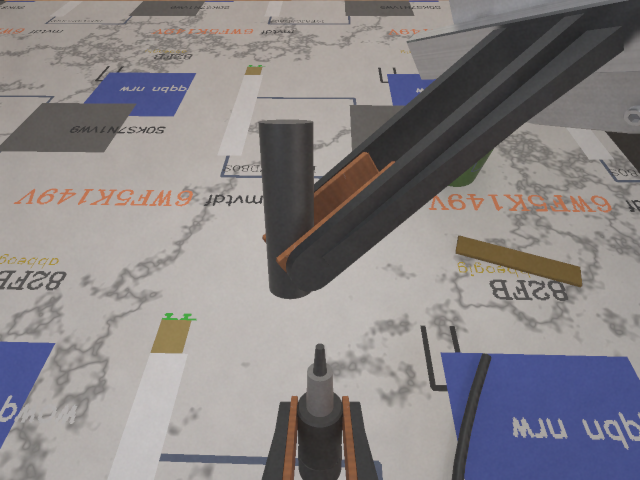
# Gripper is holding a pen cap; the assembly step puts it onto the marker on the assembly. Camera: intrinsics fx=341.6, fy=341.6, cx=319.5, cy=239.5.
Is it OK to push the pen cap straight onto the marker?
Not yet. Move the pen cap 7.0 mm right and 1.9 mm farther from the camera. Then push it straight on.

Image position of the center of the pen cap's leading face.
(291, 287)

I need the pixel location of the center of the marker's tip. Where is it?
(320, 346)

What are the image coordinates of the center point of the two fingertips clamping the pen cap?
(281, 262)

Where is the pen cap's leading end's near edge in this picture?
(291, 299)

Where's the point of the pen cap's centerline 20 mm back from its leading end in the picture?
(289, 210)

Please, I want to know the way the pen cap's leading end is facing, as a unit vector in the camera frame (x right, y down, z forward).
[0.00, 0.92, 0.40]

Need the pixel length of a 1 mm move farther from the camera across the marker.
2.5

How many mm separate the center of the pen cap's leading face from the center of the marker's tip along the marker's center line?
20.2 mm

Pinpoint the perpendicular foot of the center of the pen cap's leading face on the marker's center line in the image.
(320, 282)

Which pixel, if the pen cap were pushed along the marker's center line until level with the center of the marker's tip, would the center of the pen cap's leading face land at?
(294, 352)
